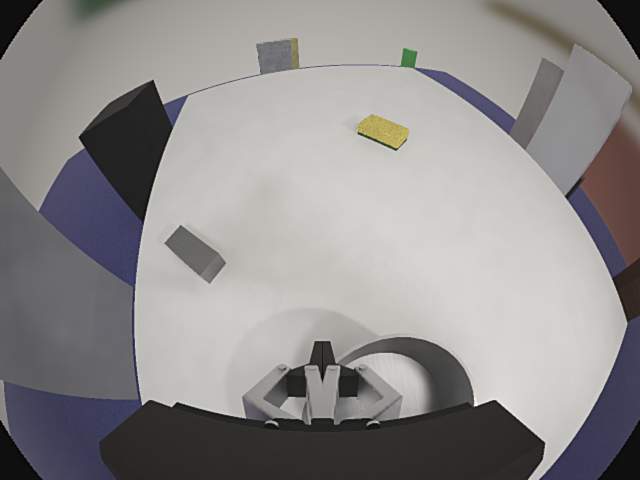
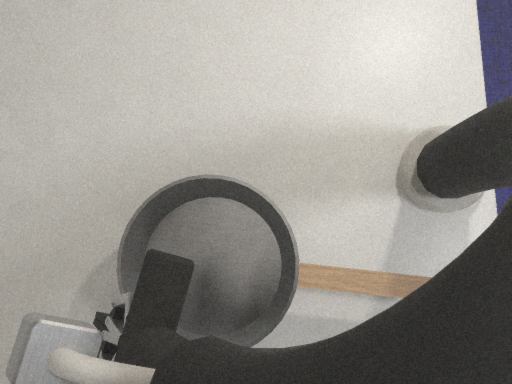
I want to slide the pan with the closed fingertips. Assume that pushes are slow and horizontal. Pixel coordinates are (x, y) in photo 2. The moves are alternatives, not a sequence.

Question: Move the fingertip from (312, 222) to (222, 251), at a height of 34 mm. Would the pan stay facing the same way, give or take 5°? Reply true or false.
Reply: false

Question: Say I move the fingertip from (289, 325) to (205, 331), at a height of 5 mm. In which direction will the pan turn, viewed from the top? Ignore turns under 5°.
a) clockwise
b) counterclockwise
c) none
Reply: a

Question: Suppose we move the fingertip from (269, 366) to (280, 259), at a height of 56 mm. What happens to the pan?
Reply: It slides, and turns counterclockwise by about 30° (seen from above).
